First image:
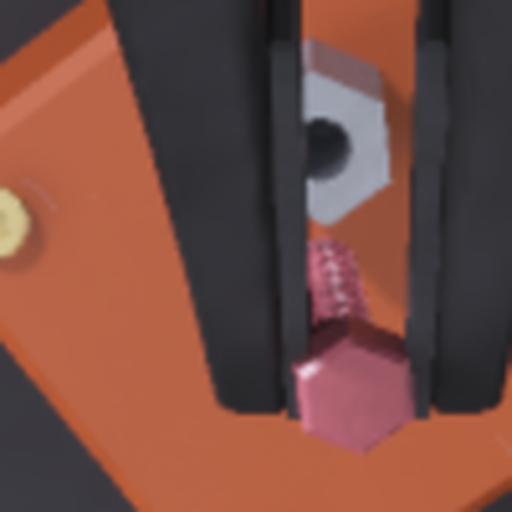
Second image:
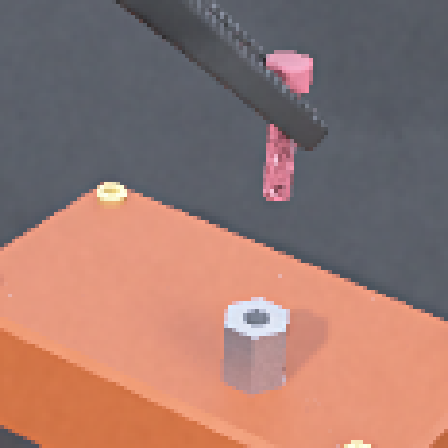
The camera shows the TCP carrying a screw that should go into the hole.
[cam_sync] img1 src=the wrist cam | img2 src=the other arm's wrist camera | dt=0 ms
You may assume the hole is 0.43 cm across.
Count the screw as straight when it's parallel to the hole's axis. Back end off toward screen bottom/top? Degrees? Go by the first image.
Toward screen bottom, 4°

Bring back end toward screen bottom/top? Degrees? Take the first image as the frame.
Toward screen top, 4°

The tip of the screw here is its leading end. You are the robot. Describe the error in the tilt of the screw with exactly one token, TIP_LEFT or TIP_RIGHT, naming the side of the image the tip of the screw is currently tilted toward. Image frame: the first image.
TIP_LEFT

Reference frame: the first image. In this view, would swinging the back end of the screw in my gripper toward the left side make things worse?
No

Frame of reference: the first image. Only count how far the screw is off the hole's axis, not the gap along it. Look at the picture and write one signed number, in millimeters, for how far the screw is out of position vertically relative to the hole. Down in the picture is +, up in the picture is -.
+2.0 mm

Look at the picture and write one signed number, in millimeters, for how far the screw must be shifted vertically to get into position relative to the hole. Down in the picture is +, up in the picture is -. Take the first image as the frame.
-2.0 mm
